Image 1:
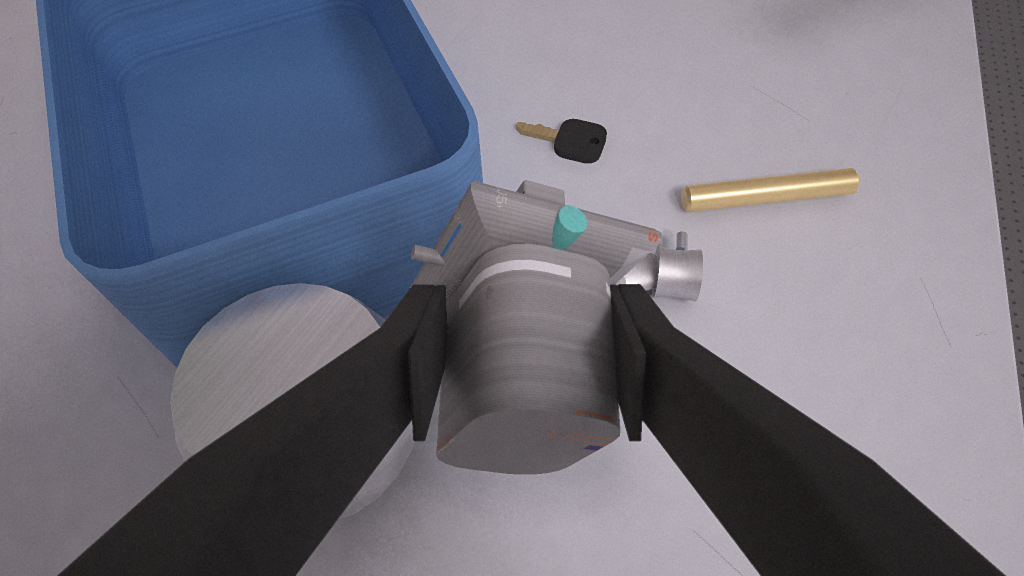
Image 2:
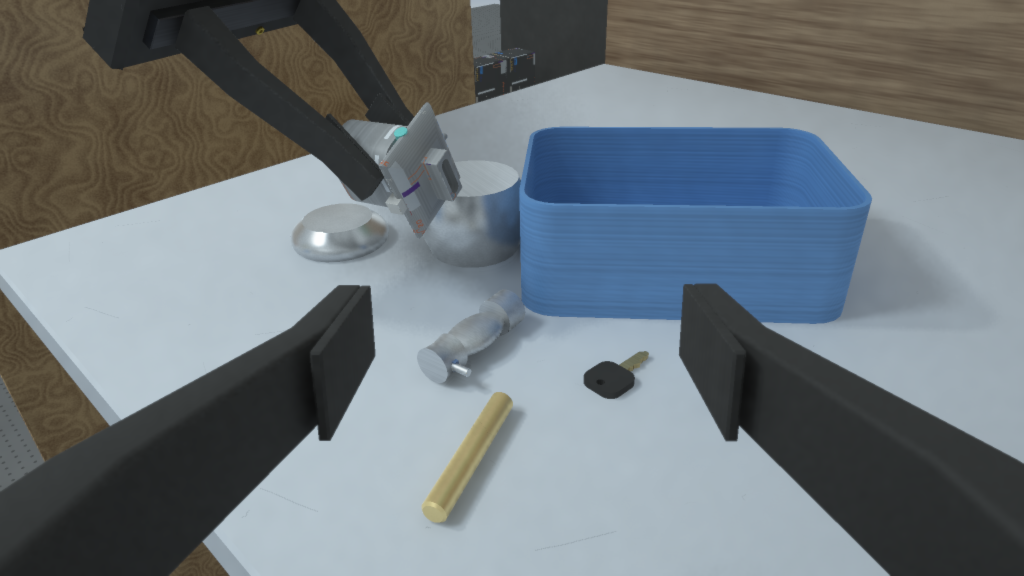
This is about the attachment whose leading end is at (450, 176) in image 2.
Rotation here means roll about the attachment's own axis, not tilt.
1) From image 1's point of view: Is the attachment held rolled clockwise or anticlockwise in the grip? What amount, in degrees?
Clockwise, 24 degrees
